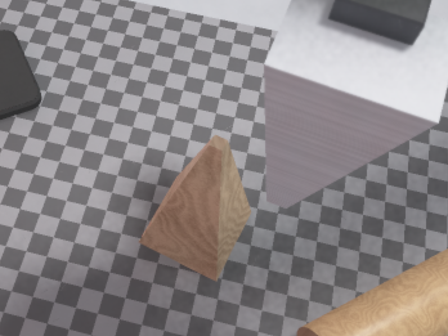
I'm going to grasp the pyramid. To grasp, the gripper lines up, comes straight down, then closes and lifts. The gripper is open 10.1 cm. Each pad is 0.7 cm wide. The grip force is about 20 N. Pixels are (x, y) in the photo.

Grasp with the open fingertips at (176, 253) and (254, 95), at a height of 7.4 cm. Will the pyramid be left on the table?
No
